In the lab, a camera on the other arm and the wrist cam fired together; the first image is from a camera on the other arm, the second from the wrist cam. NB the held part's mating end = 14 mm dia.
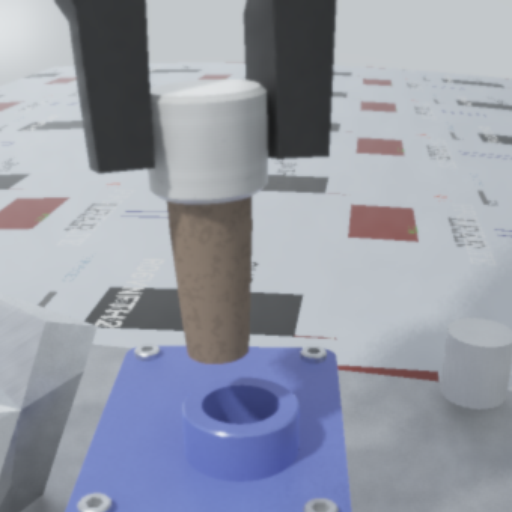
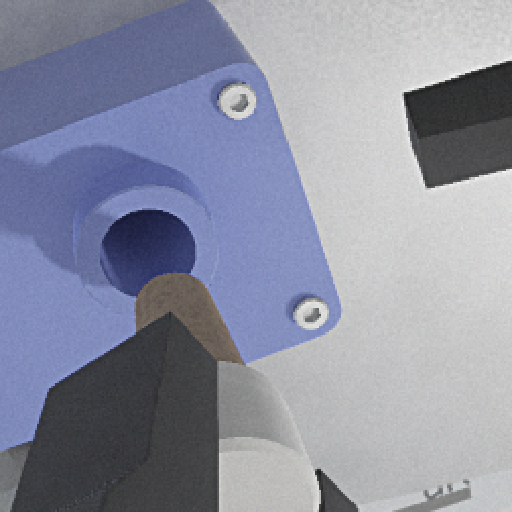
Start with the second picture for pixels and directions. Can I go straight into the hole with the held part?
No. Shift the held part 1.9 mm left and 3.6 mm toward the camera. Then slide it straight in.
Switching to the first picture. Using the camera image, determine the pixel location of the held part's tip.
(218, 350)
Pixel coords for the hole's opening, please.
(240, 403)
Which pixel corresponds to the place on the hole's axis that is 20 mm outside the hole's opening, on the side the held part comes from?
(239, 305)
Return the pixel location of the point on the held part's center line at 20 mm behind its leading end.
(211, 244)
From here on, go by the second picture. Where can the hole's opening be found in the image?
(147, 254)
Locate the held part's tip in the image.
(173, 307)
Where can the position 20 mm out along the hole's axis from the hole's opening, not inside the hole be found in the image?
(161, 315)
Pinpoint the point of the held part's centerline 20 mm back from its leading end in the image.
(194, 382)
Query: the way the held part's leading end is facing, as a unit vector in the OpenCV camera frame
[-0.16, -0.33, 0.93]
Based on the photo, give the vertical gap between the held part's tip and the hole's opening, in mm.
11.9
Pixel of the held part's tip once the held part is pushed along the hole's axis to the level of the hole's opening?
(165, 272)
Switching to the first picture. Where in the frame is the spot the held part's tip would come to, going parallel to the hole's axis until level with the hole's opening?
(219, 407)
